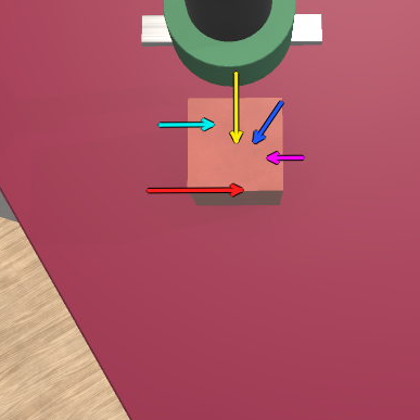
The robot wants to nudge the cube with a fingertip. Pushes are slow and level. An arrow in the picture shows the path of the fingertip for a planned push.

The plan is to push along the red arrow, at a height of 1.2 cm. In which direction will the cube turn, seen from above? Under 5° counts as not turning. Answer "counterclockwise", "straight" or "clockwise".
counterclockwise

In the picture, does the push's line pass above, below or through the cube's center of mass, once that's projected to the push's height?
Below it

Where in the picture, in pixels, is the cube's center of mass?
[236, 155]

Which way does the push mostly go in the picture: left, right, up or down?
right
